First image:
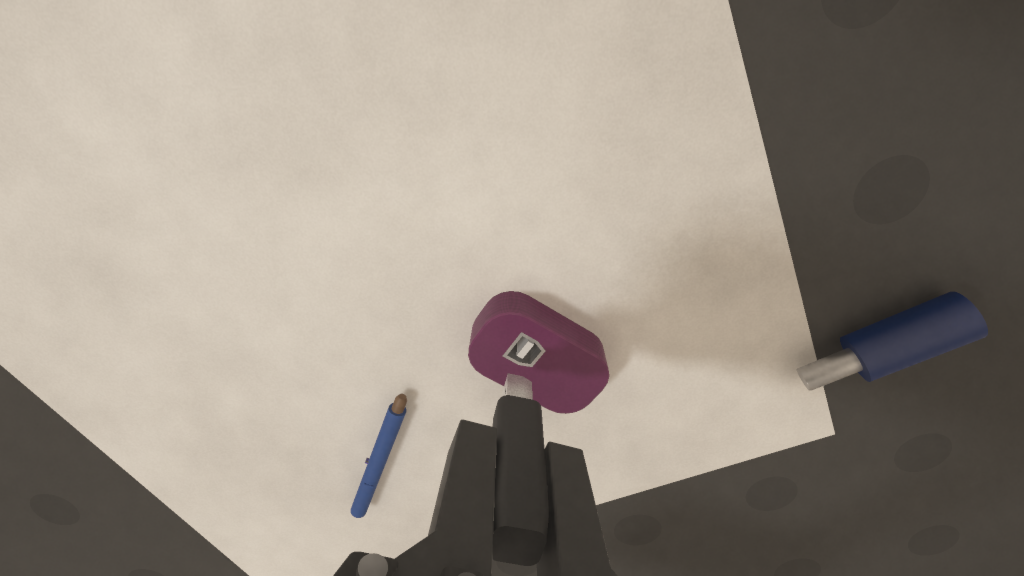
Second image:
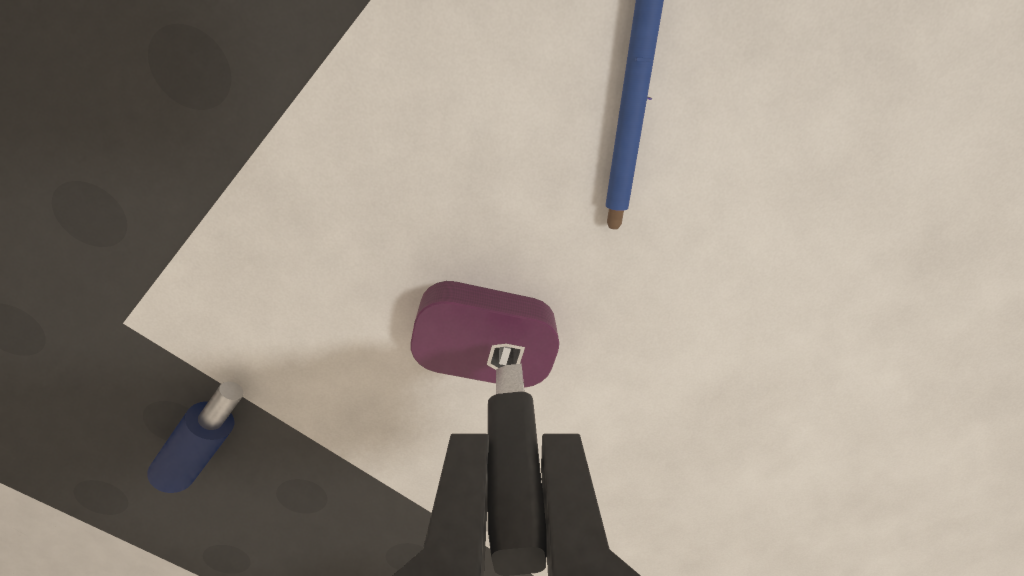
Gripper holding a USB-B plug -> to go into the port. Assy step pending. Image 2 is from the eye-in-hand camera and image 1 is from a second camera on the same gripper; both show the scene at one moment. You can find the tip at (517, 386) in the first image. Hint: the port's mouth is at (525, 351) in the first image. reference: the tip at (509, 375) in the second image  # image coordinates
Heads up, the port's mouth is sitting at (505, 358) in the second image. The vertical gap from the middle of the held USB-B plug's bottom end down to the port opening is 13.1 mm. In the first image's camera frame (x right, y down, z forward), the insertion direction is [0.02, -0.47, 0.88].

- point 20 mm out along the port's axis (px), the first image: (525, 394)
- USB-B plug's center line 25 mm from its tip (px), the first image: (517, 446)
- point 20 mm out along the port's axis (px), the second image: (505, 401)
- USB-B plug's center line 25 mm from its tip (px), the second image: (513, 446)
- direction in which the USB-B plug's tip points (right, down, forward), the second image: [-0.04, -0.54, 0.84]
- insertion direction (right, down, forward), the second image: [-0.02, -0.47, 0.88]
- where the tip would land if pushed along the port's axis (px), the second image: (509, 348)
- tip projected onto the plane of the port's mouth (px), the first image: (517, 359)

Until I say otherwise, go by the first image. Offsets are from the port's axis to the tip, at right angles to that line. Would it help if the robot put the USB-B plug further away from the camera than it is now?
No

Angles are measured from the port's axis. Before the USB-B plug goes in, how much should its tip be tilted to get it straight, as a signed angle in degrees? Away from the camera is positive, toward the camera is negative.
-5°

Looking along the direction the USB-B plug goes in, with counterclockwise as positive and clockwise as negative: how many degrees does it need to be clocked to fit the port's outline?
-20°

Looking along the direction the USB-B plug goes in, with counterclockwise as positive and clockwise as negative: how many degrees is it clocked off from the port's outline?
20°

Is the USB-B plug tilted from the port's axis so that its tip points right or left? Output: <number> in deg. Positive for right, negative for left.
-1

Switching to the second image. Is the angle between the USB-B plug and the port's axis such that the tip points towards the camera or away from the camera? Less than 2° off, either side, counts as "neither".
towards

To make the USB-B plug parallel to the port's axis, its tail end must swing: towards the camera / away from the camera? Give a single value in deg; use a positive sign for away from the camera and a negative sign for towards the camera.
-5
